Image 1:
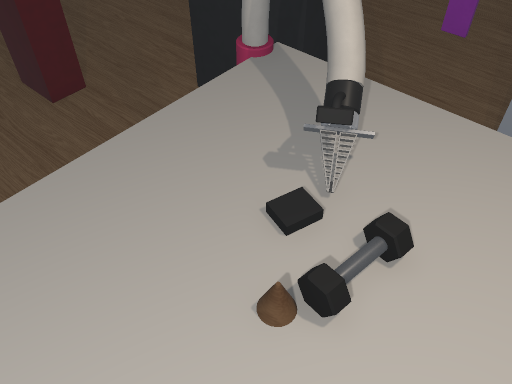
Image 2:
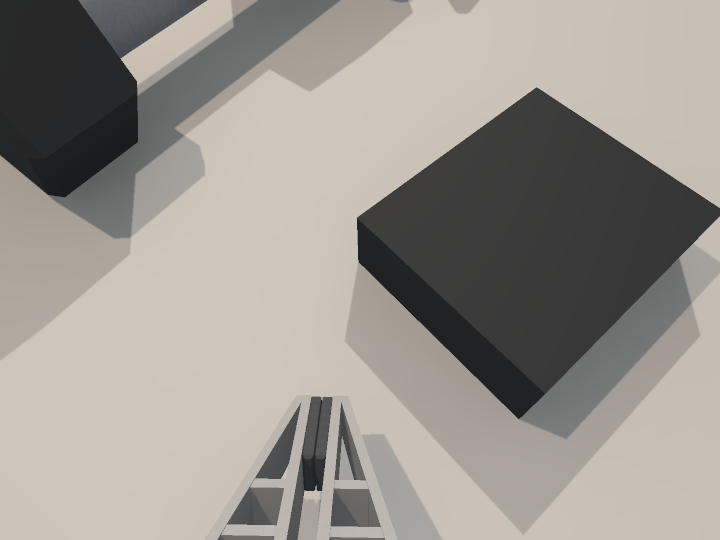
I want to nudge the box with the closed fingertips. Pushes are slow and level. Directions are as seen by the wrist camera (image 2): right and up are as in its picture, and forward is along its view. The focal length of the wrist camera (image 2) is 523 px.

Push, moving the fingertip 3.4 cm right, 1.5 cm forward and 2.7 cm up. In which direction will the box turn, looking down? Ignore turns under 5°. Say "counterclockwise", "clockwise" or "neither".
neither

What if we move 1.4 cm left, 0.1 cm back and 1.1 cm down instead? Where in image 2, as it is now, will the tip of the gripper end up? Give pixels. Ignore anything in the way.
(256, 465)

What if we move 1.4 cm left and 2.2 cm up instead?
(257, 307)
